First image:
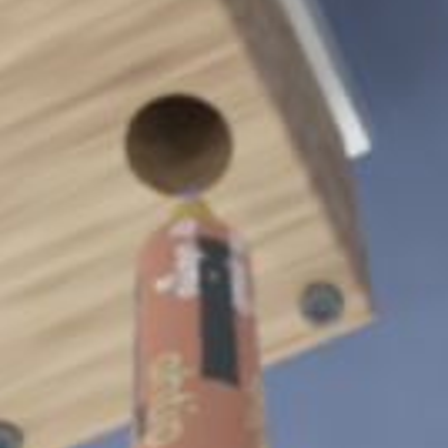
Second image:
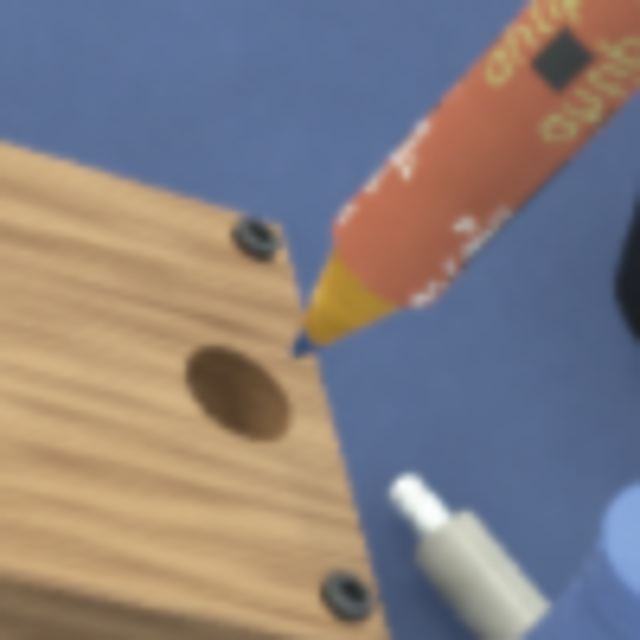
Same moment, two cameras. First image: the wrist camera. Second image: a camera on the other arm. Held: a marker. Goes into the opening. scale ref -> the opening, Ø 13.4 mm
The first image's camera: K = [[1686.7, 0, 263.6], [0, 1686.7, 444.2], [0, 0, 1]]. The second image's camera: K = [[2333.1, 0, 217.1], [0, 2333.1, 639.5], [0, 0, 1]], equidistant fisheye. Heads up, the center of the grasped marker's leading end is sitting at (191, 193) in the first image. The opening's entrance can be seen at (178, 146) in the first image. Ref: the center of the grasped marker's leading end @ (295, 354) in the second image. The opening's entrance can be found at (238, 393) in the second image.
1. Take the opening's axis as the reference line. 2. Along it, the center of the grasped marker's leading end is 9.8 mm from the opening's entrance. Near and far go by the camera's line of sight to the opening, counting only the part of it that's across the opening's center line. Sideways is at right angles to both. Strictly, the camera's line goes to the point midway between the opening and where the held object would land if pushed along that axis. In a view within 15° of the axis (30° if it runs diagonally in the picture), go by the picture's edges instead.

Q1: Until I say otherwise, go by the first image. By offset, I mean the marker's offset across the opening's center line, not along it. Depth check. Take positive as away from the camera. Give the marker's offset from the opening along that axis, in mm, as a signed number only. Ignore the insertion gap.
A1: +2.1

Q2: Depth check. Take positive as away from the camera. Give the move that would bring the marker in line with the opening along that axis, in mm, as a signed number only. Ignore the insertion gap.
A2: -2.1

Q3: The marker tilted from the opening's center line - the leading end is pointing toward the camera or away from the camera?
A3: toward

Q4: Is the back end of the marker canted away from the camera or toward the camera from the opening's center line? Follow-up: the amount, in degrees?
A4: away, 6°

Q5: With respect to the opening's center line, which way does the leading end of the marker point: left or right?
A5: left

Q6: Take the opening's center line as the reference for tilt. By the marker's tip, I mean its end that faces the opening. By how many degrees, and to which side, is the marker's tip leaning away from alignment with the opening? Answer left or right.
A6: 2 degrees, left
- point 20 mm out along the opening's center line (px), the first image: (173, 207)
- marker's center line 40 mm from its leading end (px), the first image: (198, 383)
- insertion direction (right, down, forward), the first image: [-0.02, -0.50, 0.87]
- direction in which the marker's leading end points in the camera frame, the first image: [-0.05, -0.58, 0.81]
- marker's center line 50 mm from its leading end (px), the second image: (583, 47)
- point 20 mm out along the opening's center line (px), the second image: (337, 269)
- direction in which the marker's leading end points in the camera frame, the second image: [-0.50, 0.48, 0.72]
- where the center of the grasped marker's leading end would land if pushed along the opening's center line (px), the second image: (248, 413)
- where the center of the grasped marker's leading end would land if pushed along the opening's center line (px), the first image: (193, 163)
